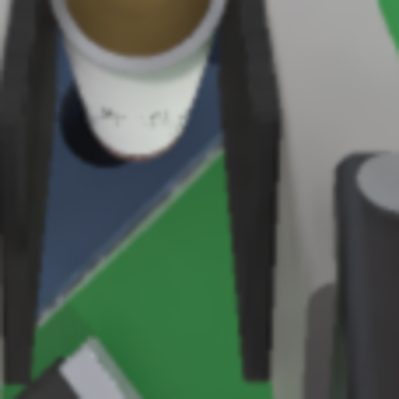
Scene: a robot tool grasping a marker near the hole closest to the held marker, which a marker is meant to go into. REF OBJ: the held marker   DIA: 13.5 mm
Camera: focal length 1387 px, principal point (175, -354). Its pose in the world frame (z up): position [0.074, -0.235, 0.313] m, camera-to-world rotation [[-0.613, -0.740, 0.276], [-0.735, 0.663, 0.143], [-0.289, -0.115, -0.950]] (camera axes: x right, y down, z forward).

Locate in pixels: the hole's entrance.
(107, 115)
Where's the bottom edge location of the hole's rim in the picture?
(106, 168)
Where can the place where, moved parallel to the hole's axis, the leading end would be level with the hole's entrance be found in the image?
(138, 113)
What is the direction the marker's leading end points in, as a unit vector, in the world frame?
[-0.03, 0.42, -0.91]
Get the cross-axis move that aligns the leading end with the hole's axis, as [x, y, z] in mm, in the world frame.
[2.5, 3.3, 1.5]
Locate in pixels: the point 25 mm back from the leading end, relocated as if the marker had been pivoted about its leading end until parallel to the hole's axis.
(138, 88)
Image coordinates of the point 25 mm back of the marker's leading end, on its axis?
(138, 88)
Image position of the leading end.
(138, 109)
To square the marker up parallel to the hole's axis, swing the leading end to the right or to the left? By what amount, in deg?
0.0 degrees
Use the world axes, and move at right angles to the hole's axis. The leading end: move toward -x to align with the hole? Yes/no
No
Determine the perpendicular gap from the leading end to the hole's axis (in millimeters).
4 mm
